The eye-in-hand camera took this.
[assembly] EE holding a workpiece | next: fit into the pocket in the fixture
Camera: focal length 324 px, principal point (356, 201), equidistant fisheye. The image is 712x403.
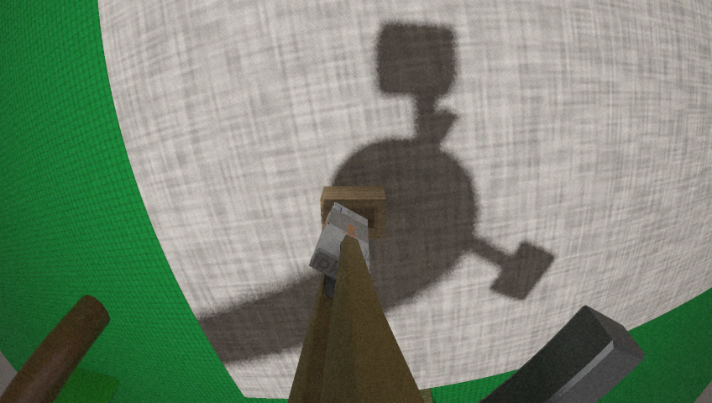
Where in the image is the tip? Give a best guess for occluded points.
(347, 216)
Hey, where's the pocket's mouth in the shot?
(353, 219)
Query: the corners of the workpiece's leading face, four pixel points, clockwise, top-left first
(336, 203), (365, 219), (359, 229), (330, 213)
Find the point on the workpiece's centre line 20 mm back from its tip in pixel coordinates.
(346, 226)
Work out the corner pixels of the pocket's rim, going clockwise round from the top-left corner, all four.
(331, 209), (374, 209), (374, 229), (332, 229)
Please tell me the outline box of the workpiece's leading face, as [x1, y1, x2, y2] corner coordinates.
[330, 203, 365, 229]
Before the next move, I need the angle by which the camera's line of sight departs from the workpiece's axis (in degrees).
16
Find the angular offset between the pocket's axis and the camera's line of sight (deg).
26
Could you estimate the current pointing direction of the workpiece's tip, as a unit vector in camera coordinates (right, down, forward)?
[0.02, -0.23, 0.97]
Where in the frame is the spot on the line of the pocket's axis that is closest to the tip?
(352, 225)
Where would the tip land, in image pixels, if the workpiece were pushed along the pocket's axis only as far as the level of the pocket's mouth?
(348, 211)
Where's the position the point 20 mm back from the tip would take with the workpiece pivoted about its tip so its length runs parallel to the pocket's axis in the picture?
(346, 231)
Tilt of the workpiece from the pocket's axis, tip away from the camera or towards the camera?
away
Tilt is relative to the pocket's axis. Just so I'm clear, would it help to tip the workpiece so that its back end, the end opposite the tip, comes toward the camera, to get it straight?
No
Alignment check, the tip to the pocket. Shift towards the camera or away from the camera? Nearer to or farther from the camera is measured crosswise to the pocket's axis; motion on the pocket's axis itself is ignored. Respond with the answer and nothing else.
away
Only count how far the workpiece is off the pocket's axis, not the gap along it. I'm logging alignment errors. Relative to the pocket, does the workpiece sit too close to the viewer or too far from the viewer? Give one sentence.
It sits too close to the viewer.
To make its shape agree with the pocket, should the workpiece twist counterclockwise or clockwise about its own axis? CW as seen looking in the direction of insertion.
counterclockwise
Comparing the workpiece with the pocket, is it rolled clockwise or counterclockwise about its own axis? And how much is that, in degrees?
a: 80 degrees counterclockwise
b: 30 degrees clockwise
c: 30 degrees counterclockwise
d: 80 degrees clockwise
b
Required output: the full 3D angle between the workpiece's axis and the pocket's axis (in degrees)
10
